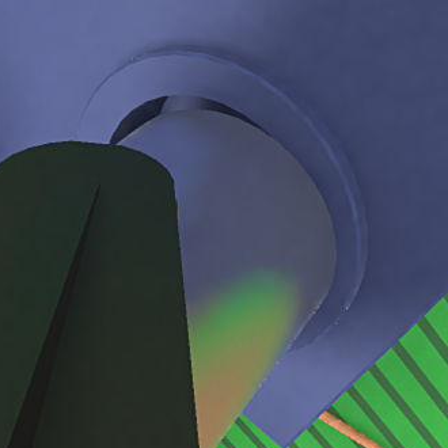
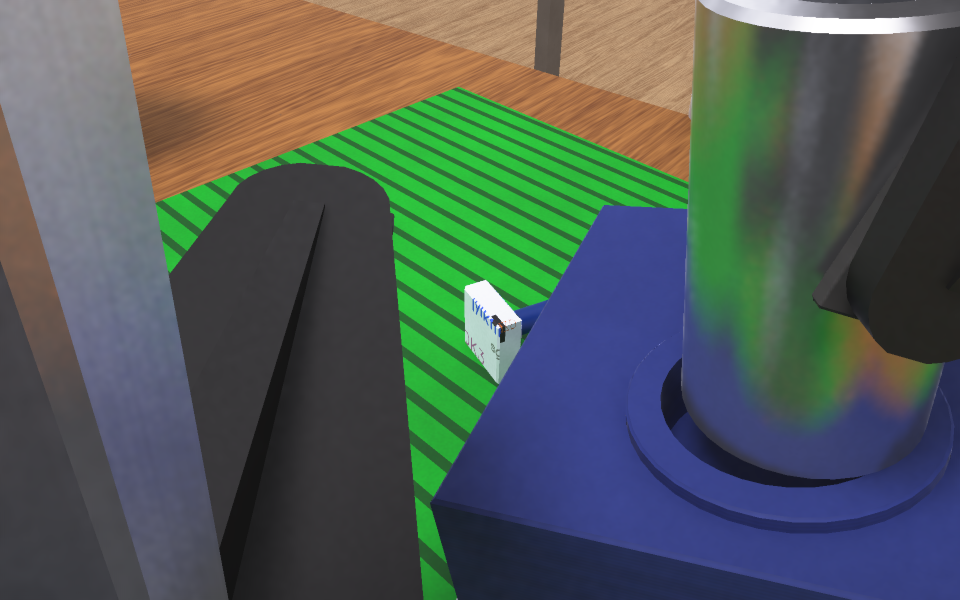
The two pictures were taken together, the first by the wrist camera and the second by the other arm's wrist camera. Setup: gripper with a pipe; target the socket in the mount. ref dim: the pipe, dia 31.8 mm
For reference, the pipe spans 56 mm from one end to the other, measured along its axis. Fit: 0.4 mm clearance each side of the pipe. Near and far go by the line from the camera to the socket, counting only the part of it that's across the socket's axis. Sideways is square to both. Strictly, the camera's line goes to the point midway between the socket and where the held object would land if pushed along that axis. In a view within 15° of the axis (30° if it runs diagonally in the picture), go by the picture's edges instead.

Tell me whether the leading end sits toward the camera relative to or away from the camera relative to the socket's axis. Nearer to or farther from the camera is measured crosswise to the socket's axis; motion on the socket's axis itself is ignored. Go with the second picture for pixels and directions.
away
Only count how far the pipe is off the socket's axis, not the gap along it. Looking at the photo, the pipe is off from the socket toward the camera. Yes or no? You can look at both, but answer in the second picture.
No
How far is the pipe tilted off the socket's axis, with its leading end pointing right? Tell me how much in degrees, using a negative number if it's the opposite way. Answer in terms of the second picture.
-3
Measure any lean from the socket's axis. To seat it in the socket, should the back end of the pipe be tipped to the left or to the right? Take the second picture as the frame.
left
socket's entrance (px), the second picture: (779, 399)
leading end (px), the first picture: (220, 229)
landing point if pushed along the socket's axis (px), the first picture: (224, 225)
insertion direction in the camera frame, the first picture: [0.47, -0.53, 0.71]
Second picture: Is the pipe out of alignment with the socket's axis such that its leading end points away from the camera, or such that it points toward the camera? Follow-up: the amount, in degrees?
away, 1 deg
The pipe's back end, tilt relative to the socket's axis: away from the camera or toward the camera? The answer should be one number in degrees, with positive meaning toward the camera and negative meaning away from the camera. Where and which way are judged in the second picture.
1
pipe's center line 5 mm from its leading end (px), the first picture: (201, 248)
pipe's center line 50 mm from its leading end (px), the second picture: (853, 31)
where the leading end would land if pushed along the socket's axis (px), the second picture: (798, 397)
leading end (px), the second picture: (798, 391)
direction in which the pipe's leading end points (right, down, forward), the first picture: [0.43, -0.57, 0.70]
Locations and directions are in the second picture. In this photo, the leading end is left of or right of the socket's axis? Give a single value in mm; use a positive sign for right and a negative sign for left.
2.5
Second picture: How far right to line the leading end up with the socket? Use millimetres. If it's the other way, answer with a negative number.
-2.5
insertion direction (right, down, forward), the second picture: [0.16, 0.82, 0.54]
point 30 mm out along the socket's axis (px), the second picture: (790, 210)
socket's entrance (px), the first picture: (206, 218)
